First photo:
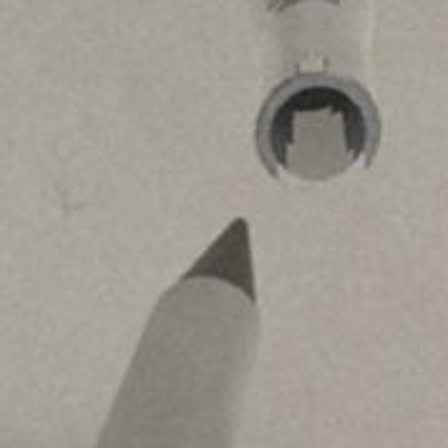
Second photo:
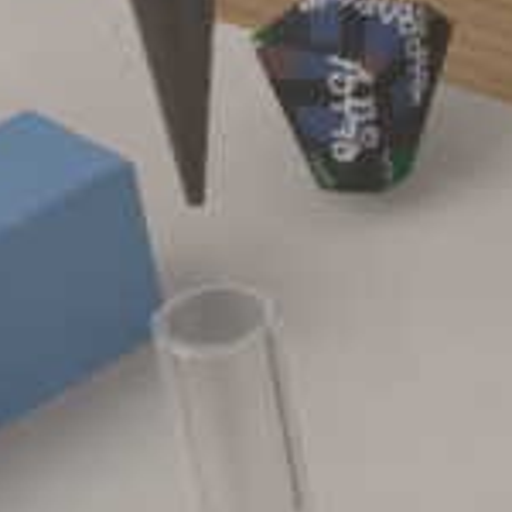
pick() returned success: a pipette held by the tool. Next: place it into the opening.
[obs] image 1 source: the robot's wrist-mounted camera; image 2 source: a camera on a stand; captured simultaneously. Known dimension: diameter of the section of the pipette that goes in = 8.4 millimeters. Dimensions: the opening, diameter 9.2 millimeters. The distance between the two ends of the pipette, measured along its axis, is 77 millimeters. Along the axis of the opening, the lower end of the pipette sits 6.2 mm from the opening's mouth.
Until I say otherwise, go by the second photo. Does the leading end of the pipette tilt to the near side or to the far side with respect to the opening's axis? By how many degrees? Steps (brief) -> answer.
If it were straight, the pipette would be seen about 59° from end-on
It's seen about 62° from end-on
Its tail end leans 62 - 59 = 3° to the far side, so its leading end points to the near side
Final answer: Near side, 3°

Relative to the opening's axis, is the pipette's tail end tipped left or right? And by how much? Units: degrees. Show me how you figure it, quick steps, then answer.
Leading end at (195,202)
10 mm back along its center line: (184,103)
If it were straight, that would be at (176,107)
The difference has a component of 8.3 px right
At about 11.1 px/mm, that's 8.3 / 11.1 = 0.7 mm
Its tail end leans asin(0.7 / 10) = 4° that way, so its leading end points left
Final answer: Right, 4°

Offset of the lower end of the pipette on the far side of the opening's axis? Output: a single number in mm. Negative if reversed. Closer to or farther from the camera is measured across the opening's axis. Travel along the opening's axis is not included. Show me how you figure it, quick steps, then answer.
The second photo: leading end at (195,202), opening at (215,316)
The first photo: leading end at (239,226), opening at (317,134)
Let g be the gap along the axis, d the offset away from the second photo's camera, and s the offset to the right in the second photo
s ≈ 0.2 mm
In the second photo it looks 10.6 mm out along the axis: 0.83 g + 0.55 d = 10.6
In the first photo it looks -7.9 mm across the axis (right is positive): -0.78 d - 0.62 s = -7.9
Solving: g = 6.2 mm, d = 10.0 mm
Final answer: 10.0
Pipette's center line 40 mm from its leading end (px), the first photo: (174,424)
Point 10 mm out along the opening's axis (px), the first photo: (320,169)
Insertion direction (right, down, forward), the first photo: [0.09, -0.52, 0.85]
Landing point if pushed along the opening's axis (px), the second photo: (206,258)
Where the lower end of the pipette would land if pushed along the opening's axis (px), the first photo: (241,203)
